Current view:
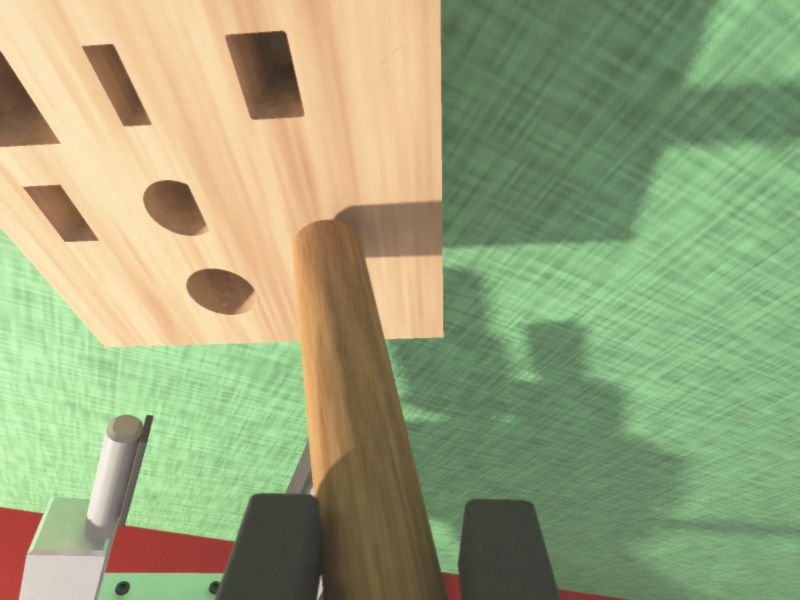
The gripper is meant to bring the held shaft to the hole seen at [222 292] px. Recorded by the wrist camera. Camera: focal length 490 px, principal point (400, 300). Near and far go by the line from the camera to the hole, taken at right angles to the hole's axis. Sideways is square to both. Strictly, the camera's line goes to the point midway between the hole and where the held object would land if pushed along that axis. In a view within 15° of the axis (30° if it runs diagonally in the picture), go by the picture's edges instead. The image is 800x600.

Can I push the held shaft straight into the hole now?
No. Swing the held shaft's back end 11° left and 6° away from the camera, pivoting on its leading end. Move the held shaft 19 mm left and 28 mm away from the camera. Then push it straight in.
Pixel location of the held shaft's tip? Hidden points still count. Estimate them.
(326, 244)
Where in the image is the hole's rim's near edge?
(226, 270)
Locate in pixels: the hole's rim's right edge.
(256, 301)
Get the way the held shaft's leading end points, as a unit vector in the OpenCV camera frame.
[-0.21, -0.71, 0.67]
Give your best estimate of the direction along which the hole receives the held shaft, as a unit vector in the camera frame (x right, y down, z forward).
[0.02, -0.75, 0.67]
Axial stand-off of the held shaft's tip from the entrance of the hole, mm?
3 mm
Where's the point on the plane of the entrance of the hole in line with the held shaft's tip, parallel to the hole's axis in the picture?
(328, 234)
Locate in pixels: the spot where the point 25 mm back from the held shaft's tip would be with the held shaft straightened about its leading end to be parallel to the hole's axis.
(310, 338)
